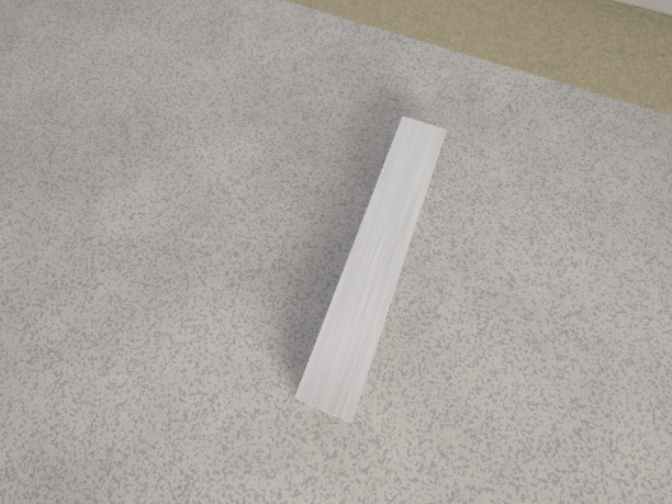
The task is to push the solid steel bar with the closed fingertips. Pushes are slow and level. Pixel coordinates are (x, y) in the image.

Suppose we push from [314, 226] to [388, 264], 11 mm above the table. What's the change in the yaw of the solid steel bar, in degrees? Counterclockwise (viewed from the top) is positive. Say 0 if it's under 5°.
16
